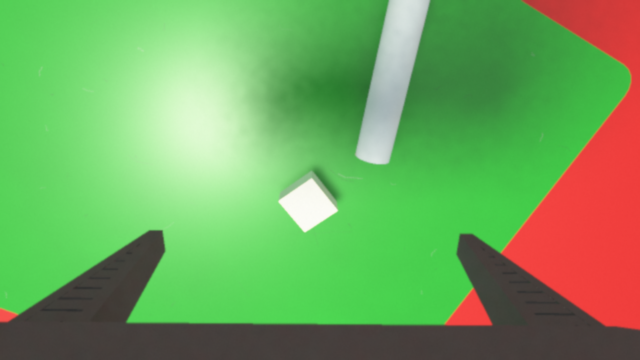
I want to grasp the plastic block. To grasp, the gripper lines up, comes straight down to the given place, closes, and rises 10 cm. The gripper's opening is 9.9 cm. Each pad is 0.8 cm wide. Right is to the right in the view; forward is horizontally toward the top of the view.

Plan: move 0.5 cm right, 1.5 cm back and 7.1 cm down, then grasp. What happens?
It's held firmly, and lifts cleanly.

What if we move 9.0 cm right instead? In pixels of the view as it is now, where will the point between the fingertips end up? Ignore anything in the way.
(577, 240)

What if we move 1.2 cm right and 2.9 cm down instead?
(342, 204)

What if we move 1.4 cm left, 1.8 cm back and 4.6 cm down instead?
(282, 224)
